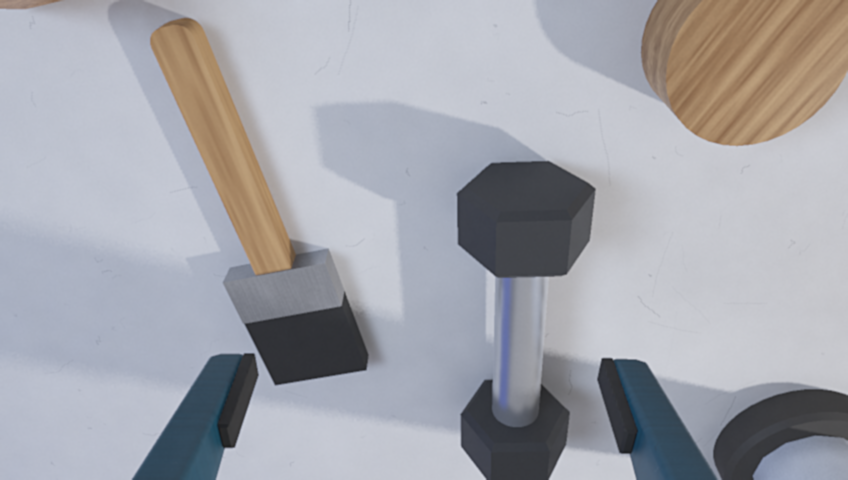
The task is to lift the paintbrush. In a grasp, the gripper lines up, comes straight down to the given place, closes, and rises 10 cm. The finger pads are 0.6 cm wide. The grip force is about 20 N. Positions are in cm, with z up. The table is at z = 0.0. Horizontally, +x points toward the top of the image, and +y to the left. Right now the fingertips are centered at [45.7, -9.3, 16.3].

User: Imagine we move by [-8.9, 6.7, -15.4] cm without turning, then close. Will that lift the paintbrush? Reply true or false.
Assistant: true
